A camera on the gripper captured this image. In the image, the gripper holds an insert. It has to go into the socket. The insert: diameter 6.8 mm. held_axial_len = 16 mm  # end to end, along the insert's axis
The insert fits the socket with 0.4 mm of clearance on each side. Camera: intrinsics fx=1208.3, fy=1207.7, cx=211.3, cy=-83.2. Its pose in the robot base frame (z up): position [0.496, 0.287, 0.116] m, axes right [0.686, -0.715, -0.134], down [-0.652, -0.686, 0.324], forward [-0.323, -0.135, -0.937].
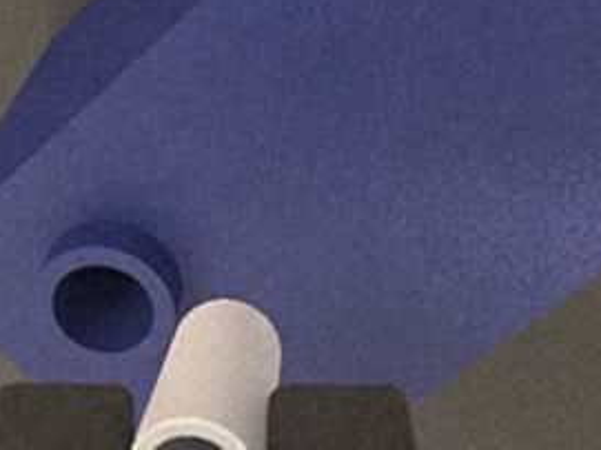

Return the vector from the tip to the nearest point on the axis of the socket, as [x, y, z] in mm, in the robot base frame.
[-10.0, 4.2, 0.0]

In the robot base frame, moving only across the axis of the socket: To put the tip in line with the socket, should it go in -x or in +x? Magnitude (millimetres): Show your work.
Move right ≈ -8.7 mm, along [0.51, -0.86, 0.00]
Move away from the camera ≈ 6.5 mm, along [-0.86, -0.51, 0.00]
x: -8.7 × 0.51 + 6.5 × -0.86 = -10.0 mm
Answer: -x, 10.0 mm

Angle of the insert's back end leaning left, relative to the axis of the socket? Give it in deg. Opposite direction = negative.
+3

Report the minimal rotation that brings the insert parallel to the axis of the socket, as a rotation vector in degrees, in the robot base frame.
[11, -11, 0]

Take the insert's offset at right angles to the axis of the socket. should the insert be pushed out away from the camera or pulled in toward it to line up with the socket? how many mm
pushed out away from the camera, 6.5 mm

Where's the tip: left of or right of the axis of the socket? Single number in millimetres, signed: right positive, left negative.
+8.7

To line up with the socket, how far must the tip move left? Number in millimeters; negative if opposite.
+8.7

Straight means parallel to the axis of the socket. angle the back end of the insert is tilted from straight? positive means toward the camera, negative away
+15°
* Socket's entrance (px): (102, 309)
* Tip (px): (226, 352)
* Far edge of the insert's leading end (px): (212, 402)
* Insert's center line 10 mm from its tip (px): (205, 430)
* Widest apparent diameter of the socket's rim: 105 px
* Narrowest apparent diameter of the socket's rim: 85 px
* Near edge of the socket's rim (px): (113, 267)
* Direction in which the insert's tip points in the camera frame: [0.13, -0.06, 0.99]
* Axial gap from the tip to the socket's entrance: 8.7 mm
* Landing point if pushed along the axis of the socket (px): (242, 269)
